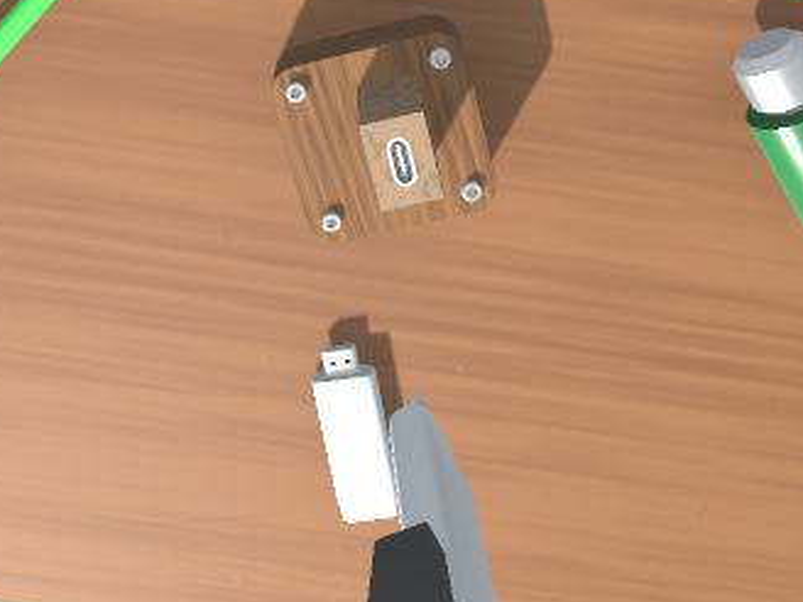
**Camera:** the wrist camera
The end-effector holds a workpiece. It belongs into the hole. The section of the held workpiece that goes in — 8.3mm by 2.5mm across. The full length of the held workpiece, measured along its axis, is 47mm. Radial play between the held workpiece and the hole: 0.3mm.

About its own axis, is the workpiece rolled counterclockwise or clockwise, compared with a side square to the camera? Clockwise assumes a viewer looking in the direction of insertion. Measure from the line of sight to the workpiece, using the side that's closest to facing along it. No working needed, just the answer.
counterclockwise
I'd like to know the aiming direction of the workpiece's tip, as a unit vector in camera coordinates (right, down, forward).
[0.02, -0.26, 0.97]
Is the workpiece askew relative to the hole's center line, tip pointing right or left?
left
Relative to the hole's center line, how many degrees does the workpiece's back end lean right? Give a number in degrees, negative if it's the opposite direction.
2
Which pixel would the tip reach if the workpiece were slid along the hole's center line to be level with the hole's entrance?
(396, 161)
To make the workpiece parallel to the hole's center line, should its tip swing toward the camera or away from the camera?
toward
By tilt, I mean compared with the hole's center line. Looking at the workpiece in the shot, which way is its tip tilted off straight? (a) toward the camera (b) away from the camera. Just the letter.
b
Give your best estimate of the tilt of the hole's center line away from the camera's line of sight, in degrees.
23 degrees
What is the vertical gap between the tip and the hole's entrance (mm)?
82 mm
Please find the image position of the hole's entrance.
(401, 162)
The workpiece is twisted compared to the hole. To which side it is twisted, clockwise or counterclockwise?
Counterclockwise
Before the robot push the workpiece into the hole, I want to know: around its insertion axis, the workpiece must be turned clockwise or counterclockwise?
Clockwise
